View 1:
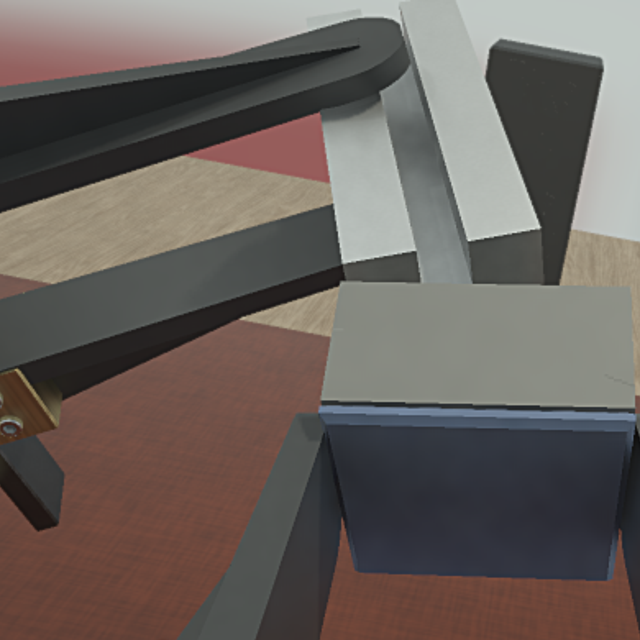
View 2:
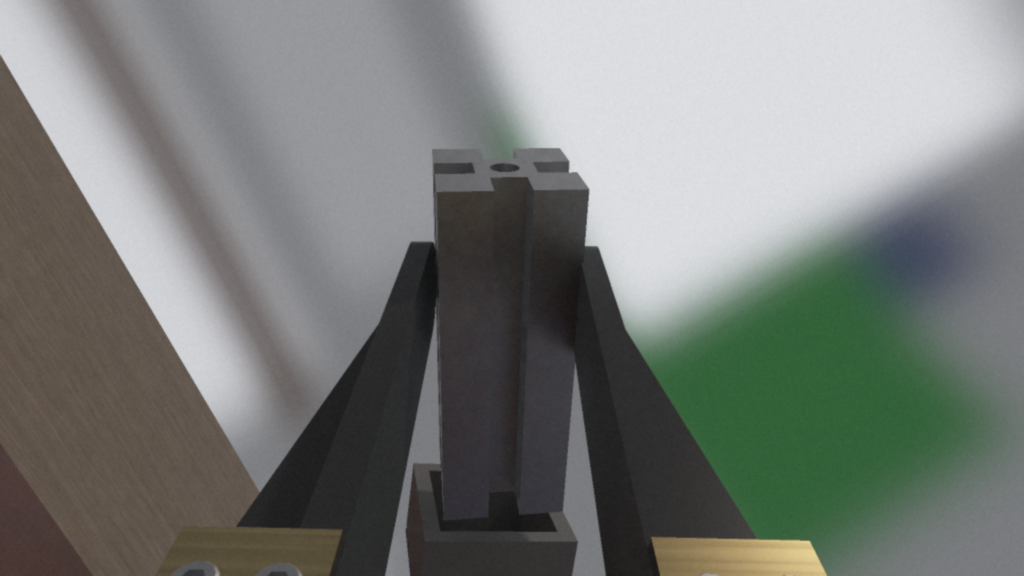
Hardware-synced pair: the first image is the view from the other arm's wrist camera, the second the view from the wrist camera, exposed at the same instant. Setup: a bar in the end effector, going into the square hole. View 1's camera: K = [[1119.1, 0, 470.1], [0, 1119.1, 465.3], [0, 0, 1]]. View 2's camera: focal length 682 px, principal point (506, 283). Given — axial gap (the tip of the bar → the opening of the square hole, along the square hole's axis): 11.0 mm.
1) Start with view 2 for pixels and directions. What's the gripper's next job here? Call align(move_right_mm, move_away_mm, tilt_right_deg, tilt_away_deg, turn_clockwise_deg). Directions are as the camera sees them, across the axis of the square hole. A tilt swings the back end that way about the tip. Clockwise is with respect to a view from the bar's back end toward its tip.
align(-1.1, 5.9, 5, 15, -3)

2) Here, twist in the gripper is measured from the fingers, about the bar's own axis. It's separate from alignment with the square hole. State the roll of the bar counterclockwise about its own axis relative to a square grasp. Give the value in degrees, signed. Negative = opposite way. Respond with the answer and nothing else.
+8
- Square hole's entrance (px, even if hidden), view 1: (487, 377)
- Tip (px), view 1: (452, 324)
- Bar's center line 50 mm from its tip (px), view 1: (412, 161)
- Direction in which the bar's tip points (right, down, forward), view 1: [0.16, 0.70, -0.69]
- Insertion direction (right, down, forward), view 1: [-0.06, 0.82, -0.57]
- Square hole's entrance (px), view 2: (489, 499)
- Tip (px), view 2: (497, 474)
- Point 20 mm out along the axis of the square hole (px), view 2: (499, 433)
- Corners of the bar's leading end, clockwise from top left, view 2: (439, 441), (542, 435), (562, 511), (443, 520)
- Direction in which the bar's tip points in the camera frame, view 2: [-0.03, 0.89, 0.45]
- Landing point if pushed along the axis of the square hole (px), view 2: (491, 511)
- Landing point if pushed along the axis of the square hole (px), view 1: (448, 378)

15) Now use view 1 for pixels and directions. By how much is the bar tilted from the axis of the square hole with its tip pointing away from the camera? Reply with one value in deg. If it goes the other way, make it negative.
-10

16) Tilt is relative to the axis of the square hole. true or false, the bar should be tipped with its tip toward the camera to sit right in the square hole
false
